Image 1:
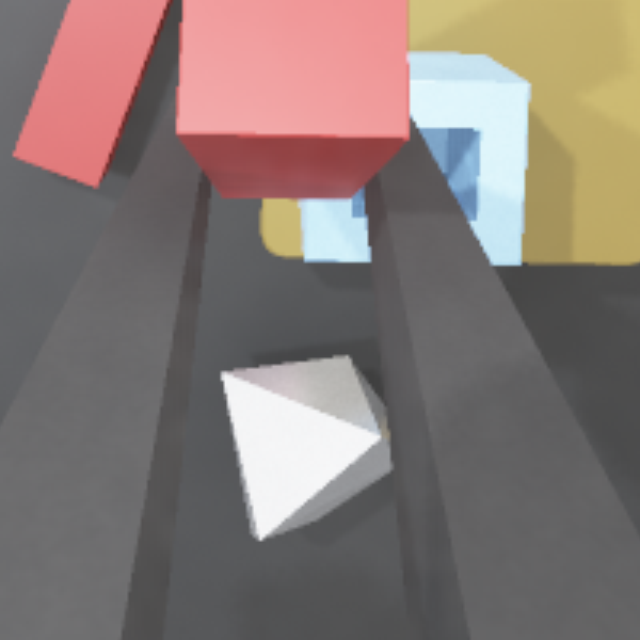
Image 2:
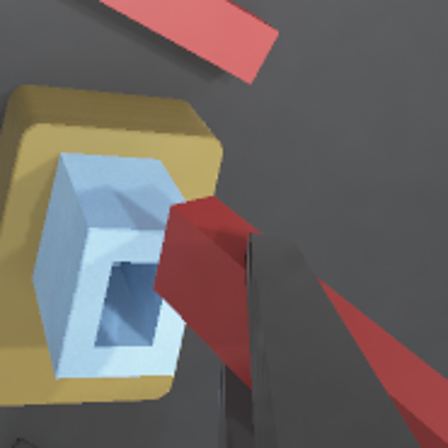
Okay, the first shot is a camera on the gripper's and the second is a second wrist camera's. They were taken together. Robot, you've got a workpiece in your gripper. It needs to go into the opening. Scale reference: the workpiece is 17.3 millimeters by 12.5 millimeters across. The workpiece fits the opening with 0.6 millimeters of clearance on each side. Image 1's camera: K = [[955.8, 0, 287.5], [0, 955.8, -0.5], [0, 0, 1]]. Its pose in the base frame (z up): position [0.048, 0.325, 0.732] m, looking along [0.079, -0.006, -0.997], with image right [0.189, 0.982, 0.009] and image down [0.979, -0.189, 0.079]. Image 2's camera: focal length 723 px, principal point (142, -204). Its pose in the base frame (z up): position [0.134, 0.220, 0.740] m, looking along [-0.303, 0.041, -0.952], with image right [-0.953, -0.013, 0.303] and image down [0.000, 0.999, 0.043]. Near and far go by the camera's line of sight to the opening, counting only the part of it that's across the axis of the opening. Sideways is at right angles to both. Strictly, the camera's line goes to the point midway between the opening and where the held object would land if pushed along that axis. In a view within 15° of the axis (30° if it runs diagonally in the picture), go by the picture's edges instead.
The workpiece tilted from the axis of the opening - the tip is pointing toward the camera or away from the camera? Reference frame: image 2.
toward
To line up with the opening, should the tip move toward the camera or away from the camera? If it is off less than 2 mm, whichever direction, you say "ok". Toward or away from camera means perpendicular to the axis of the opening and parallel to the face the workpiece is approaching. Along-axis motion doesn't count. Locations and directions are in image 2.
away
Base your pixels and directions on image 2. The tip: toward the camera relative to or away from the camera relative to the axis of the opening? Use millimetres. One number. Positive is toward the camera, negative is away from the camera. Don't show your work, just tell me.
12.7
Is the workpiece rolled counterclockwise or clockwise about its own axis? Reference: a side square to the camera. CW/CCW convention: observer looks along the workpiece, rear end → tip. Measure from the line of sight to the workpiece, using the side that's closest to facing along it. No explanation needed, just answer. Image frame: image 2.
counterclockwise
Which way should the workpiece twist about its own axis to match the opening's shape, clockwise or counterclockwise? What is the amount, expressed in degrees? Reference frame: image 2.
clockwise, 0.4°
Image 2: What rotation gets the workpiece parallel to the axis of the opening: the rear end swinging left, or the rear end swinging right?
left
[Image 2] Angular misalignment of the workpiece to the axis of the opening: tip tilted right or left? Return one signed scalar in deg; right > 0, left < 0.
-16.4
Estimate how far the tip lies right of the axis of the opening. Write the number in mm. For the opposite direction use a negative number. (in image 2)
15.2
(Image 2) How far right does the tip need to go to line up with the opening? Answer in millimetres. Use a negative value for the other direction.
-15.2
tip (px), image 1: (286, 153)
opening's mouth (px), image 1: (416, 173)
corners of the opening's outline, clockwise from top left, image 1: (355, 125), (481, 128), (477, 220), (352, 217)
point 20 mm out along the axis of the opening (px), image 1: (439, 214)
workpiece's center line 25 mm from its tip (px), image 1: (288, 126)
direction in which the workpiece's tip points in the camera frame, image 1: [-0.01, 0.27, 0.96]
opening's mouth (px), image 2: (132, 304)
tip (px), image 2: (183, 240)
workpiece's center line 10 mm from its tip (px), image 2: (216, 269)
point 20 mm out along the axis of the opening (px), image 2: (162, 378)
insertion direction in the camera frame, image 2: [-0.30, -0.04, 0.95]
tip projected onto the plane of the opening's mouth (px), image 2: (170, 217)
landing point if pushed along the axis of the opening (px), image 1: (286, 140)
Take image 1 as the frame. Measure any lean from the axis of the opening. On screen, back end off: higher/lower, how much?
Higher, 20.5°
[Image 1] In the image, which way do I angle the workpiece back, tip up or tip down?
Tip up
